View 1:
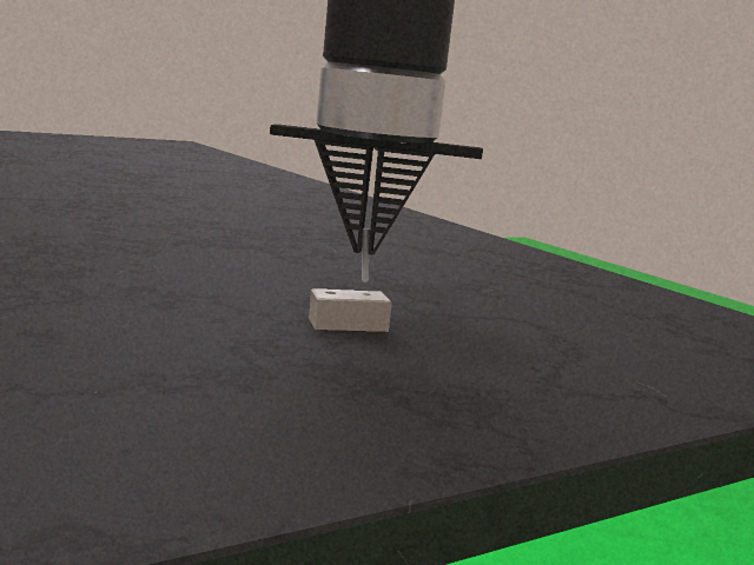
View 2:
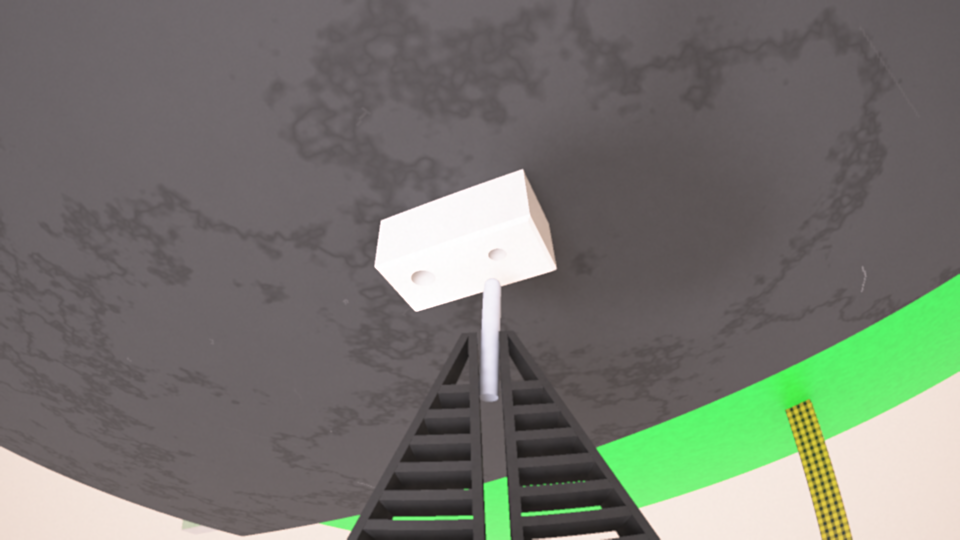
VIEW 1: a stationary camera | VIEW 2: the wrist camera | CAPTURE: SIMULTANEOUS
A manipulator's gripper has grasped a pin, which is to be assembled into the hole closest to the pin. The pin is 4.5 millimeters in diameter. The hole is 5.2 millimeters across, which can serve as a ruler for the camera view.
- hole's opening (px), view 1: (366, 294)
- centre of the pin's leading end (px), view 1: (364, 282)
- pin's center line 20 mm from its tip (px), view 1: (365, 251)
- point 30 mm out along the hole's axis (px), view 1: (371, 247)
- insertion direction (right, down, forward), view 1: [-0.11, 0.97, 0.23]
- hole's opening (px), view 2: (497, 254)
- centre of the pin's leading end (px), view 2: (492, 279)
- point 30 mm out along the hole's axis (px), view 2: (504, 348)
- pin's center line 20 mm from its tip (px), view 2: (490, 345)
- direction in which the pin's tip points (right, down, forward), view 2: [0.04, -0.79, 0.61]
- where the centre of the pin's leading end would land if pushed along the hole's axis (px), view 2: (491, 257)
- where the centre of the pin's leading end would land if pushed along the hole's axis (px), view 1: (363, 294)

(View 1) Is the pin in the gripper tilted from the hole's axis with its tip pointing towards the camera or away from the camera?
away

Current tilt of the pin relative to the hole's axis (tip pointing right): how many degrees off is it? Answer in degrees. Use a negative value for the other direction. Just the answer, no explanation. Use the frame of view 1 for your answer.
5

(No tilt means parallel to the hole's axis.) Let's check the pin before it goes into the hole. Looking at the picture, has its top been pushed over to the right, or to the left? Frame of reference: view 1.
Left

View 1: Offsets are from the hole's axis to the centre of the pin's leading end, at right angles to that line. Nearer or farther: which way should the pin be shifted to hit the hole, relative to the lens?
Farther

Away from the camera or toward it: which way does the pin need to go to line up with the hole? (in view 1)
away

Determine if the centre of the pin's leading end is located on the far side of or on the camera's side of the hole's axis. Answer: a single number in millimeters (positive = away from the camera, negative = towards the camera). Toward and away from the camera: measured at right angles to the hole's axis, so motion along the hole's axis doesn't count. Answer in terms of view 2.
1.0

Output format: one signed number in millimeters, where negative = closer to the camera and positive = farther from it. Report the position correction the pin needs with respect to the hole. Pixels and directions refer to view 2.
-1.0
